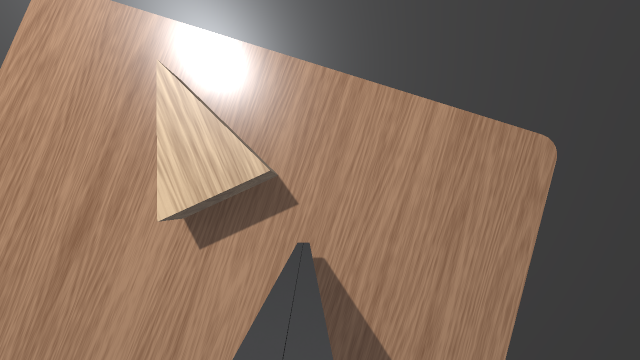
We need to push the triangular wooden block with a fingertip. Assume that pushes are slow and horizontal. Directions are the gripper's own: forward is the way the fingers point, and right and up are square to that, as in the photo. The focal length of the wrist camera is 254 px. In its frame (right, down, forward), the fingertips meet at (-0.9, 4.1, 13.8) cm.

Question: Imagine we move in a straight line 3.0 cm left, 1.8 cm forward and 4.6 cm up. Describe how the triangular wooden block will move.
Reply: It slides, and turns counterclockwise by about 15° (seen from above).

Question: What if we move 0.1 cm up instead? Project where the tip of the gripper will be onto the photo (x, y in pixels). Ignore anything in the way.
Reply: (304, 253)
